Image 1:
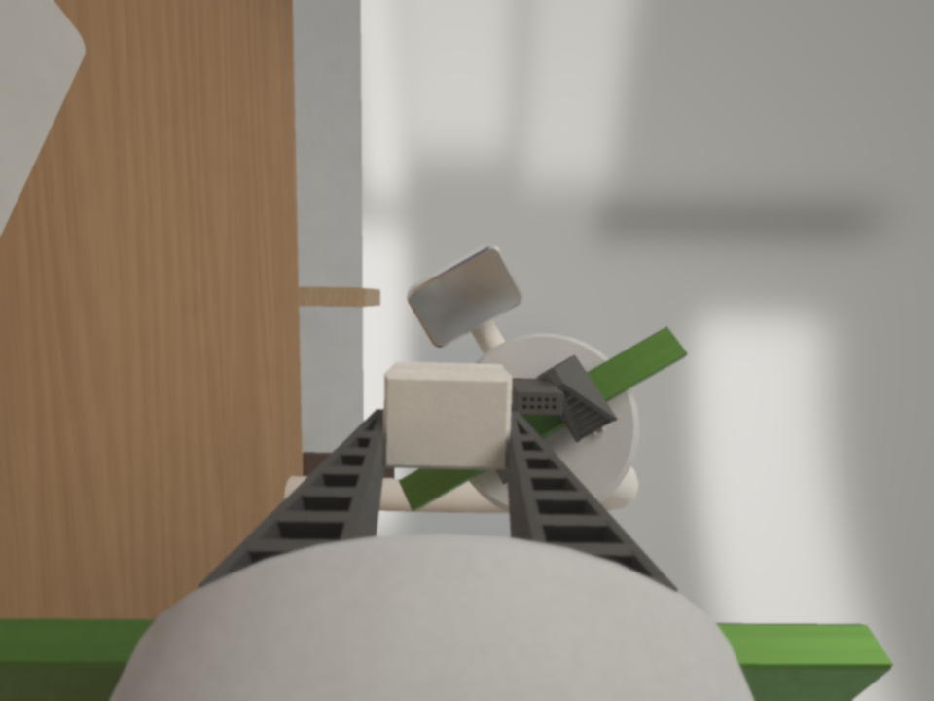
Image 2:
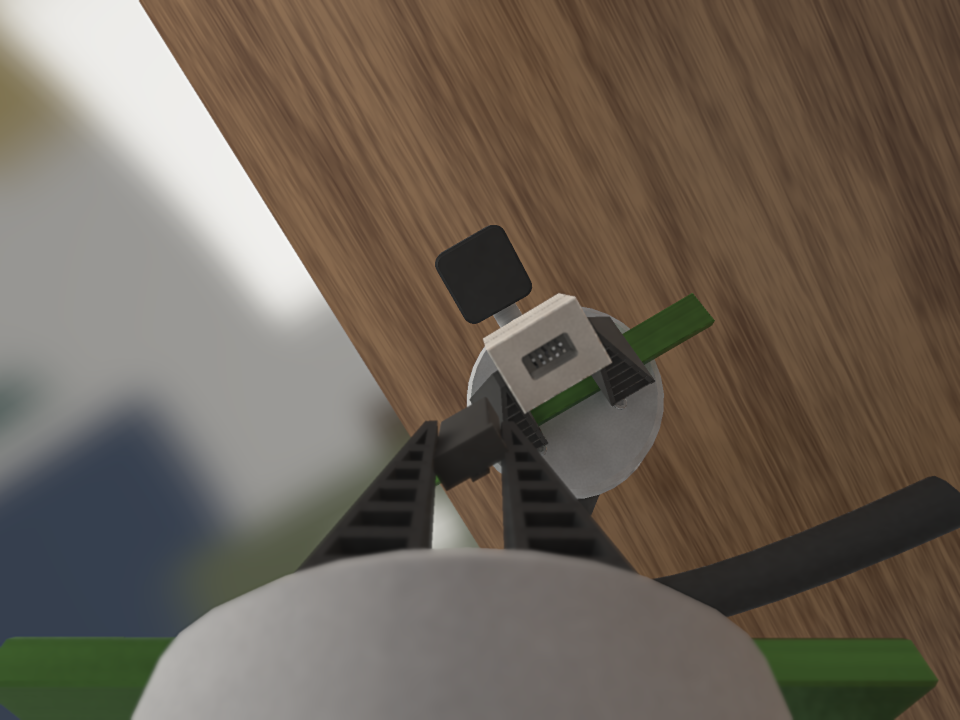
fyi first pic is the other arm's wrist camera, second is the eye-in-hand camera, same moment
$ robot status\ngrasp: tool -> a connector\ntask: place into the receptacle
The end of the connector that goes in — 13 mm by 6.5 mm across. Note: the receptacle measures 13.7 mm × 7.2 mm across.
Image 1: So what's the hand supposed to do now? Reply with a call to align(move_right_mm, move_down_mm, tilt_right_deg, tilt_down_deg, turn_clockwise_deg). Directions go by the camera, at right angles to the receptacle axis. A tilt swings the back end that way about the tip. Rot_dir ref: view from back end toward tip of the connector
align(-25.0, -2.2, -1, 0, 0)

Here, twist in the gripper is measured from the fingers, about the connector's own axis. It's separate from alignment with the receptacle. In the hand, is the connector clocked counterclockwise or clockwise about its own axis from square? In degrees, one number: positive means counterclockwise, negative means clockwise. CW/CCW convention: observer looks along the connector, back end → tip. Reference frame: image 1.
31
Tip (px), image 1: (539, 403)
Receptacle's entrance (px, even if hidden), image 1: (447, 401)
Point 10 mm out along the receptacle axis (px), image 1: (447, 394)
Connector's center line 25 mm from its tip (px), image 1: (526, 388)
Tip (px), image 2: (469, 420)
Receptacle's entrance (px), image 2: (549, 356)
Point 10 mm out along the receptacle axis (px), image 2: (557, 363)
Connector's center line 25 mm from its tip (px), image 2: (469, 458)
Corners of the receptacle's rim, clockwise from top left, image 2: (519, 358), (566, 330), (579, 354), (533, 381)
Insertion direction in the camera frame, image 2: [-0.03, -0.17, 0.98]
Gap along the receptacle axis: 8.6 mm
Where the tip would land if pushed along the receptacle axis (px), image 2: (469, 410)
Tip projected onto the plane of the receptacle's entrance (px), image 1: (545, 409)
